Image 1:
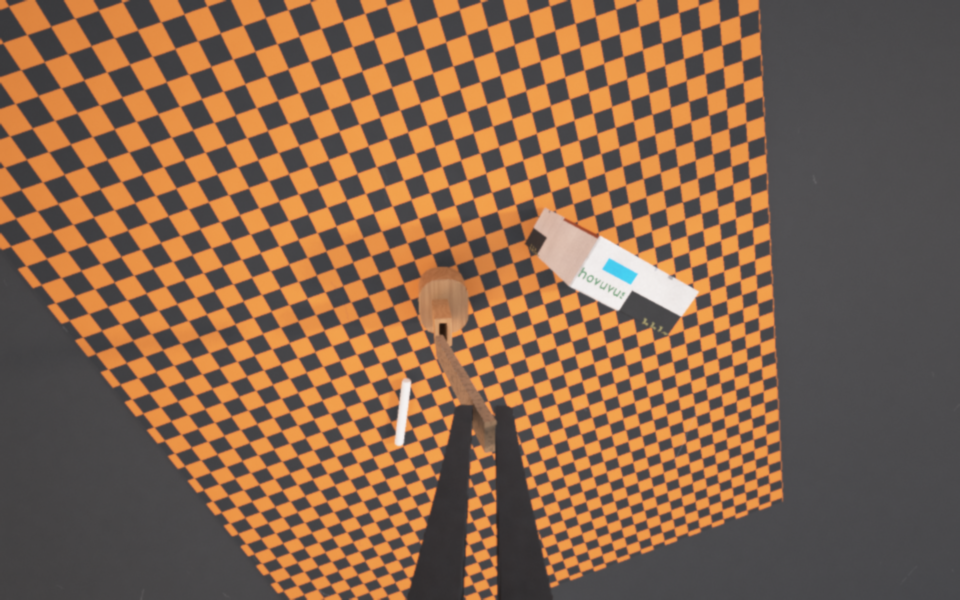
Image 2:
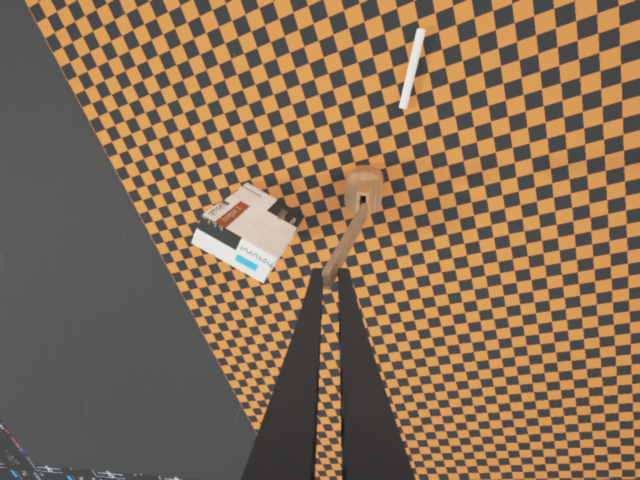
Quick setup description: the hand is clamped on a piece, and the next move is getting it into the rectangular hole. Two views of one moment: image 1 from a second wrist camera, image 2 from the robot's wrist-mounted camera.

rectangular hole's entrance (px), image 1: [443, 332]
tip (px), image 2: [364, 210]
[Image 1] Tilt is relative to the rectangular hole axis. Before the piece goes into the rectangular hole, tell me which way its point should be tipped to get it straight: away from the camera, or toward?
Toward
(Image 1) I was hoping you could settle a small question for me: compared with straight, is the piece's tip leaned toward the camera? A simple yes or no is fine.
No
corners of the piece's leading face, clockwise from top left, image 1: [435, 335], [443, 334], [443, 355], [436, 356]
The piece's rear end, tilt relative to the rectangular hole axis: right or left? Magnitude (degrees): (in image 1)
9 degrees right
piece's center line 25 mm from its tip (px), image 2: [353, 230]
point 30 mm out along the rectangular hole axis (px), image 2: [357, 221]
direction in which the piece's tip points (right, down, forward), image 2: [0.33, -0.48, 0.81]
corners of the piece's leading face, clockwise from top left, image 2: [362, 202], [368, 203], [367, 218], [361, 217]
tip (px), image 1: [439, 345]
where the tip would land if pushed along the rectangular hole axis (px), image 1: [438, 333]
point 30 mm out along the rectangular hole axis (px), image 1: [448, 366]
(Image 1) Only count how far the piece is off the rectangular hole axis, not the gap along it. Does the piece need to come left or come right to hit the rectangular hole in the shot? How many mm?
Right, 2.3 mm
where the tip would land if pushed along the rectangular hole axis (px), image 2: [366, 203]
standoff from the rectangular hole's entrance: 12.5 mm
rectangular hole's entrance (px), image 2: [362, 203]
